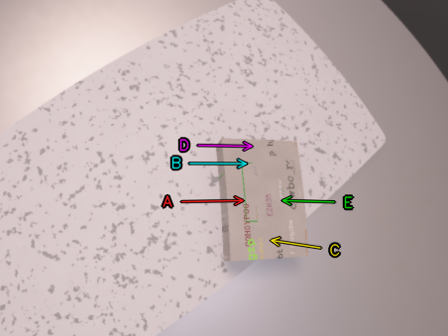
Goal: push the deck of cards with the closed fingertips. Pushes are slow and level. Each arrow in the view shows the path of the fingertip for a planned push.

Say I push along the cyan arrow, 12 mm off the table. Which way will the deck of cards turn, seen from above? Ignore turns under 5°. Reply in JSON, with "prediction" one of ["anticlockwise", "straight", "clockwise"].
{"prediction": "clockwise"}
